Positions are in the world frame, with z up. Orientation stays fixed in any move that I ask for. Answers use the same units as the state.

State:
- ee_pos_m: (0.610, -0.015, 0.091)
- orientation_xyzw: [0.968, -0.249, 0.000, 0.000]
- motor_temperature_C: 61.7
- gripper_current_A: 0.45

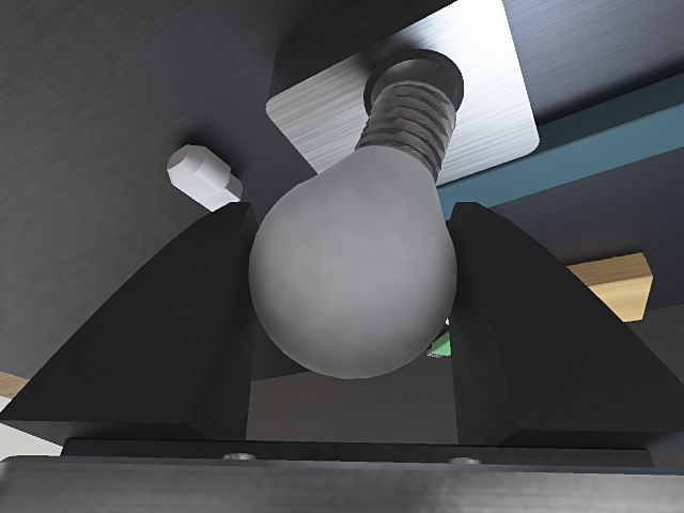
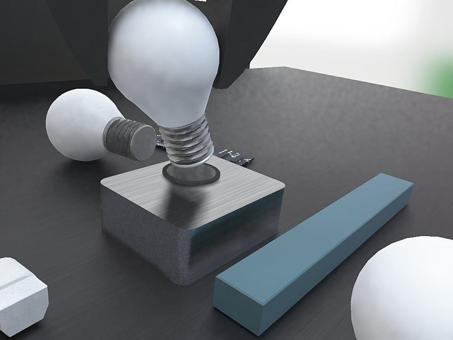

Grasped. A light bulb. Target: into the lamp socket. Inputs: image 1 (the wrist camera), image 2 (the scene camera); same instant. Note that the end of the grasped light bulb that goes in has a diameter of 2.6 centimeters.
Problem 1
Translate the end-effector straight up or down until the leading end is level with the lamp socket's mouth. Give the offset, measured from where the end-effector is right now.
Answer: (0.000, 0.000, -0.009)
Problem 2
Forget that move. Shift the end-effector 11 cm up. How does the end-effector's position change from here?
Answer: (0.000, 0.000, 0.110)
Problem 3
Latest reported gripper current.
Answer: 0.45 A
